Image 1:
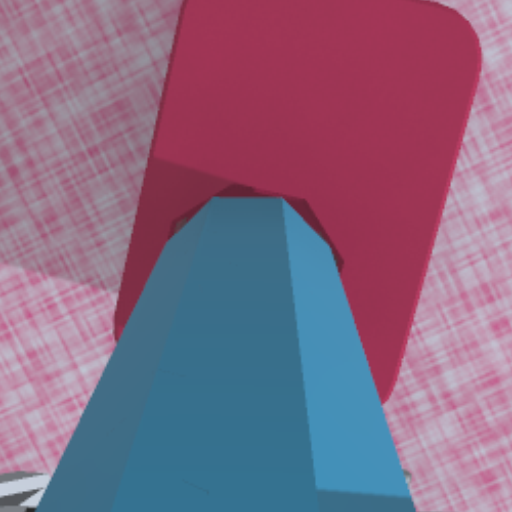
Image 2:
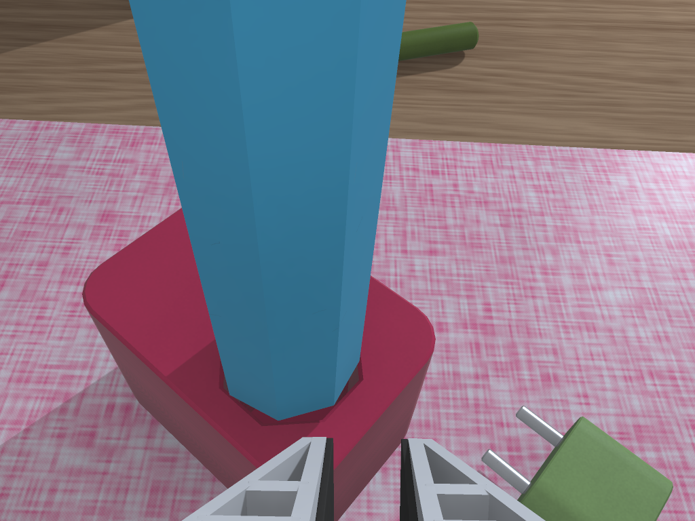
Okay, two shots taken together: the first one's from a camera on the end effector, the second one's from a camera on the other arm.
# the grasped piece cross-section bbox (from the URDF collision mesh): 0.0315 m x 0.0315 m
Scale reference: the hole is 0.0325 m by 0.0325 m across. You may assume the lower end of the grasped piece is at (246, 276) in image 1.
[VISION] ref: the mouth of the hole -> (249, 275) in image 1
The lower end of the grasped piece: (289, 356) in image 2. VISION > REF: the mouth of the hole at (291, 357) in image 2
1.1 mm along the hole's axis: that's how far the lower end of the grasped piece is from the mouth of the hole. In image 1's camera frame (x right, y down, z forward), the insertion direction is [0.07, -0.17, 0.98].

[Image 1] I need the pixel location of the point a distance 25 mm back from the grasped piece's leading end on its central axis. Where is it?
(244, 310)
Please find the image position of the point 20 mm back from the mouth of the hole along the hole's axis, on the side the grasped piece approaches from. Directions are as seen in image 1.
(247, 301)
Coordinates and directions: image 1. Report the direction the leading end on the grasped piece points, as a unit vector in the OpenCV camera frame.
[0.07, -0.17, 0.98]
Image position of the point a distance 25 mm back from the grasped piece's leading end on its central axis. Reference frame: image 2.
(285, 299)
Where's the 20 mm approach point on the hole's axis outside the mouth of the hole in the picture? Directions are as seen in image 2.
(288, 313)
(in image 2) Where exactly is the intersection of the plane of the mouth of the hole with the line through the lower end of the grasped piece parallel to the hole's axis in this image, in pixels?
(289, 358)
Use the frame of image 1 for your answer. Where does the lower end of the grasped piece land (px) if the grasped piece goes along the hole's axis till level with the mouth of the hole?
(247, 275)
